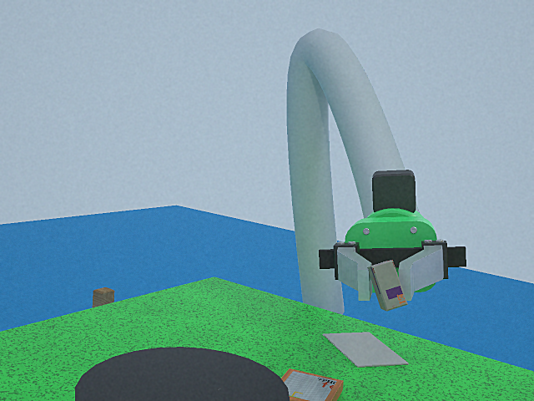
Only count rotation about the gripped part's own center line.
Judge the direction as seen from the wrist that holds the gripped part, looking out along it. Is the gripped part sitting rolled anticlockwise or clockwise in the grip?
clockwise
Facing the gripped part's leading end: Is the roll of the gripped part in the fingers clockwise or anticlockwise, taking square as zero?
anticlockwise
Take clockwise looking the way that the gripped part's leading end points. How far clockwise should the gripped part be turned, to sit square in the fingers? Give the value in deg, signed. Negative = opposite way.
-17.0
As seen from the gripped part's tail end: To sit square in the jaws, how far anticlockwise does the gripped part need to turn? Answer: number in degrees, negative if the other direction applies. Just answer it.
17.0
